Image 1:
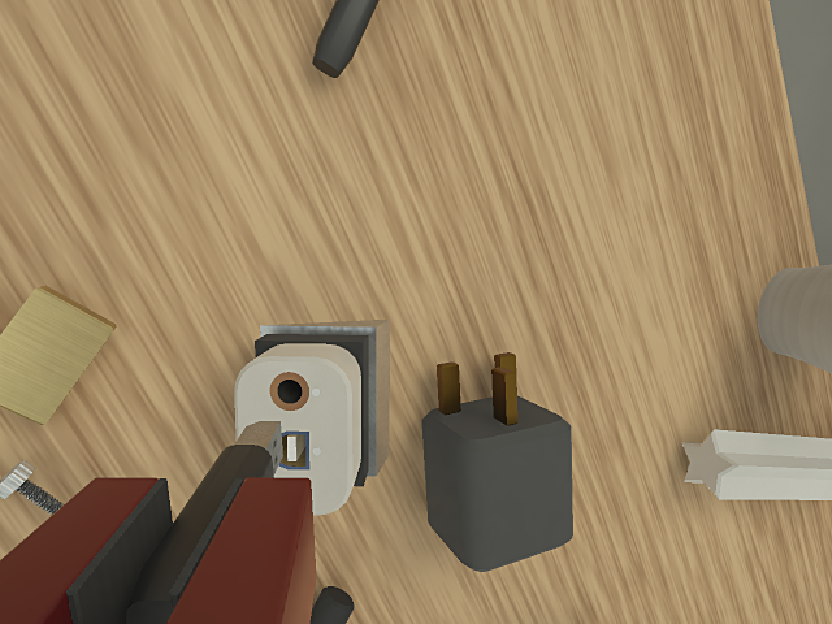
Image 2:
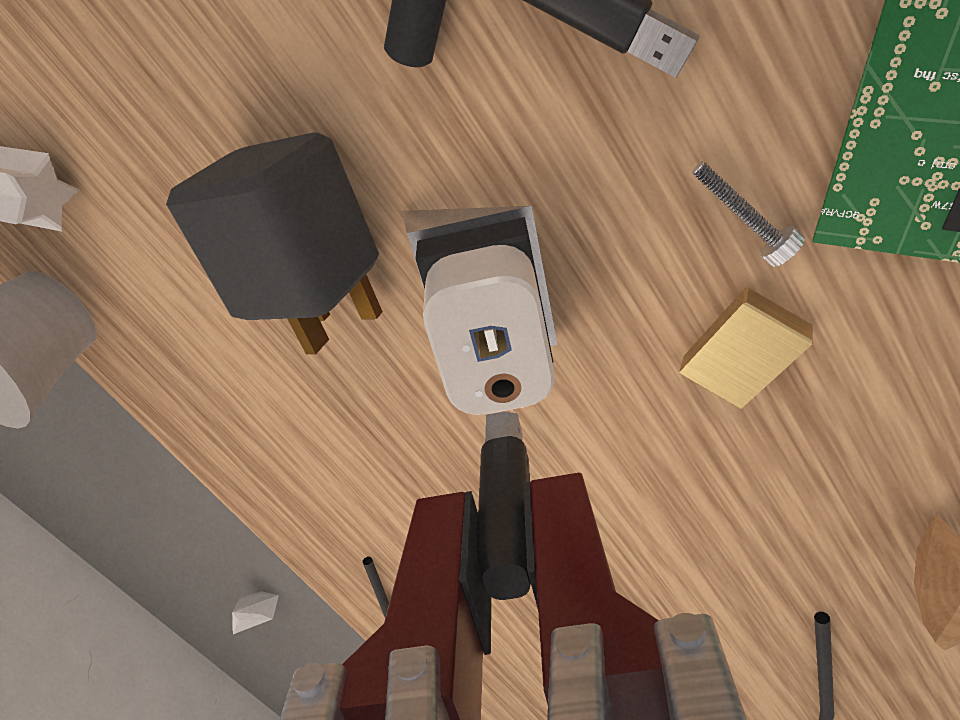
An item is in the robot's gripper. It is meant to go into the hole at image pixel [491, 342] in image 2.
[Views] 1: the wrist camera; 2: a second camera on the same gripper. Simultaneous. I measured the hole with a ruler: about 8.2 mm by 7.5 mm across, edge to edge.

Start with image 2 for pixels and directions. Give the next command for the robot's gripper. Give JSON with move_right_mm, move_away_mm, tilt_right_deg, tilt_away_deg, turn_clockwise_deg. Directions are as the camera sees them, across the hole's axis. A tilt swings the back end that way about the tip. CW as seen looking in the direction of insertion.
{"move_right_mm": -1.5, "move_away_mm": -10.5, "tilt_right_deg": 3, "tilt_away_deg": 7, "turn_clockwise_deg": 0}
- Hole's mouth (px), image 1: (290, 450)
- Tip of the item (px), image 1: (264, 438)
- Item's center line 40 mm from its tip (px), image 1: (187, 575)
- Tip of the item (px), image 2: (504, 425)
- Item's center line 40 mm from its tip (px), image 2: (505, 545)
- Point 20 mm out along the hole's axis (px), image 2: (495, 391)
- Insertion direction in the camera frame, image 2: [-0.03, -0.58, 0.82]
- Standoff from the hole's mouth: 0.0200 m
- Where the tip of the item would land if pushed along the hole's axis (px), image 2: (500, 375)
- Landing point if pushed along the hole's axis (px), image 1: (289, 409)
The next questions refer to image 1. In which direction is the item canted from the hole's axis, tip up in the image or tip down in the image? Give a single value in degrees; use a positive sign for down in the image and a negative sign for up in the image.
-8
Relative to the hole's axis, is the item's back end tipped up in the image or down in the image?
Down
